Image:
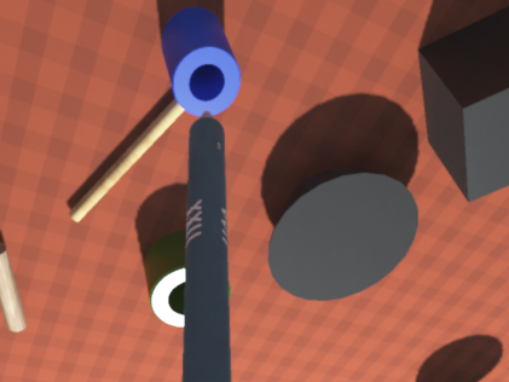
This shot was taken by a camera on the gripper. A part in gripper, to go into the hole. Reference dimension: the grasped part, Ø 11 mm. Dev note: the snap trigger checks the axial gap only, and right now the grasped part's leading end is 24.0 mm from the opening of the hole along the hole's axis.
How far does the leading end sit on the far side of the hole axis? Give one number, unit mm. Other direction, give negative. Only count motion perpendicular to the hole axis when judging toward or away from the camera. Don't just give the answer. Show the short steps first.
Leading end at [206, 110], hole at [206, 83]
Gap along the axis ≈ 24.0 mm
Pushed straight in, it lands at [194, 74]
Its miss has a component of 12.8 px to the near side
Scale that way ≈ 2.92 px/mm
Offset = 12.8 / 2.92 = 4.4 mm
Answer: -4.4
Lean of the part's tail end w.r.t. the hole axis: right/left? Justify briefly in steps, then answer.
Leading end at [206, 110]
50 mm back along its center line: [206, 208]
If it were straight, that would be at [237, 204]
The difference has a component of 30.1 px left
At about 3.66 px/mm, that's 30.1 / 3.66 = 8.2 mm
Its tail end leans asin(8.2 / 50) = 9° that way, so its leading end points right
Answer: left
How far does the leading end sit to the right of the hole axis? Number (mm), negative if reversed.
-2.9
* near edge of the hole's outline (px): [201, 65]
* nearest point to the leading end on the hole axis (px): [219, 119]
